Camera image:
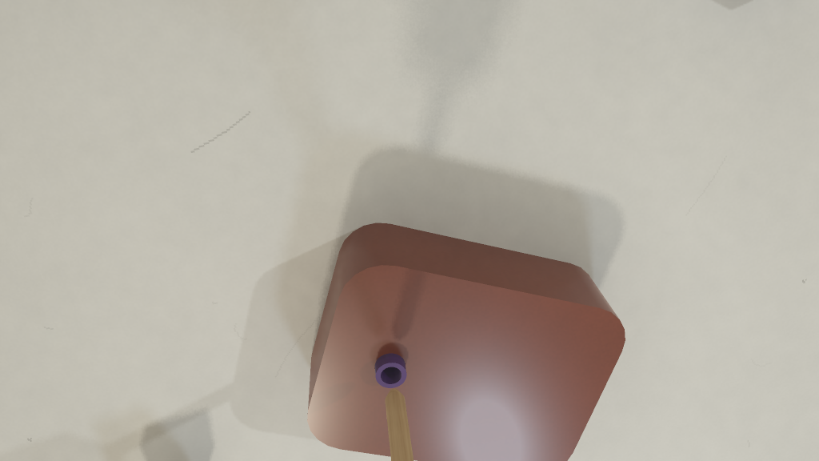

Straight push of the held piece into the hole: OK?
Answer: Yes. It's lined up and straight, so guide it straight in.
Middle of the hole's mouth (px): [391, 375]
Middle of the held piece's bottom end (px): [393, 392]
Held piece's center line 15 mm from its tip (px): [399, 438]
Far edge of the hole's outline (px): [392, 384]
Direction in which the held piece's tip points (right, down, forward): [-0.10, -0.43, 0.90]
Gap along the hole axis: 0.62 cm
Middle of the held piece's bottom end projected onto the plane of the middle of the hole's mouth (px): [392, 375]
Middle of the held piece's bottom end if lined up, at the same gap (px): [393, 392]
